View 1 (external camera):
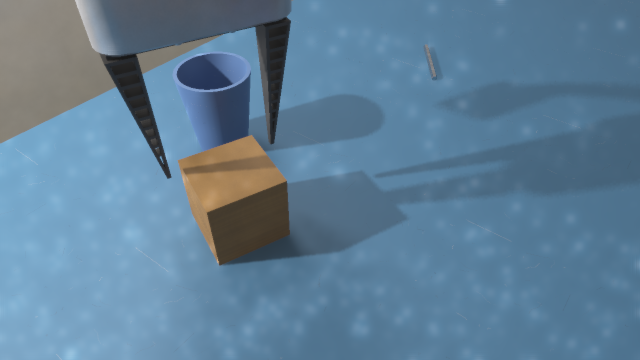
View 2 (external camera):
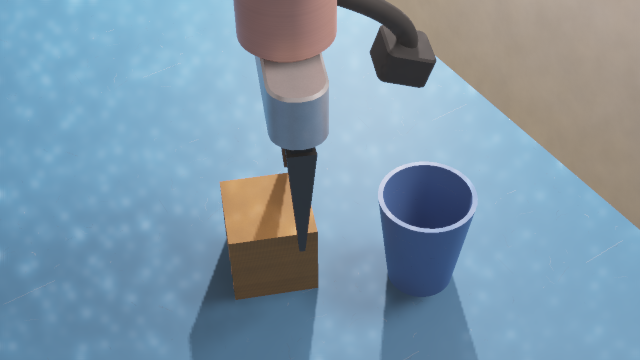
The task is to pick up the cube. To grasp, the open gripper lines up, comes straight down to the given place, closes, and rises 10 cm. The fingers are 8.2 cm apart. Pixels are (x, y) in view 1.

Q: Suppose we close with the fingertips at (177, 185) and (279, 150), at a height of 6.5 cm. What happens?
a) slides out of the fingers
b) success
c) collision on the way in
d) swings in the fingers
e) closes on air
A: e
